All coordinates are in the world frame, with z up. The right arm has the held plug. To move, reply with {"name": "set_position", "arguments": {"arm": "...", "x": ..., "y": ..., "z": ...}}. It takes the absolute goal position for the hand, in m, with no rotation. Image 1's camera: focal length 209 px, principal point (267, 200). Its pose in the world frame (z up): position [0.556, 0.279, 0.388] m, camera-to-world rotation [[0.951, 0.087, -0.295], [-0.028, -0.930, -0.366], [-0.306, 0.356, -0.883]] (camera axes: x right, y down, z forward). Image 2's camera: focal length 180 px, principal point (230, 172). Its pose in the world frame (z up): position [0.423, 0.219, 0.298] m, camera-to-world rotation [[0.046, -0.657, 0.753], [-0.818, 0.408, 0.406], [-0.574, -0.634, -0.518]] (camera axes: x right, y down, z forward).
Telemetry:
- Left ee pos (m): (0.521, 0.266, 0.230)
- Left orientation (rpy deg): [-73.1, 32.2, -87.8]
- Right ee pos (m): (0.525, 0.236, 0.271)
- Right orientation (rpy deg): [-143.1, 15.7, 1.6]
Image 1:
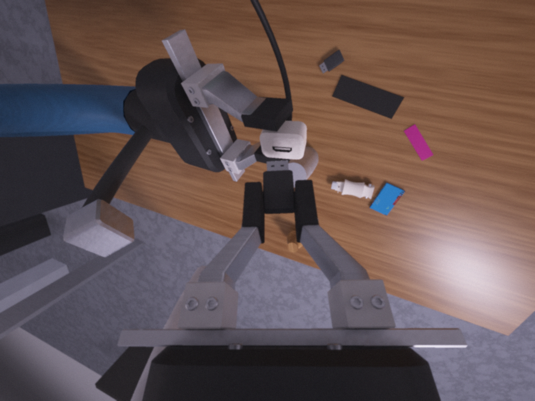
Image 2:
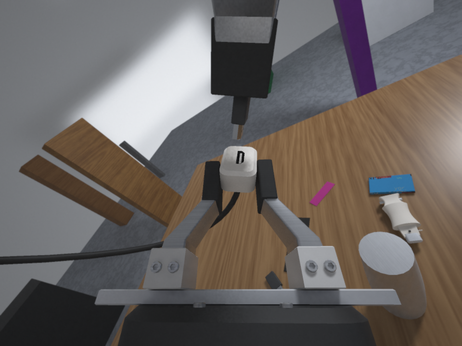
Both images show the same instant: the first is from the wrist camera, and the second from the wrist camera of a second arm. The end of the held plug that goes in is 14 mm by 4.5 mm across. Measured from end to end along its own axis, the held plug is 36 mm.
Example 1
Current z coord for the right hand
0.271 m
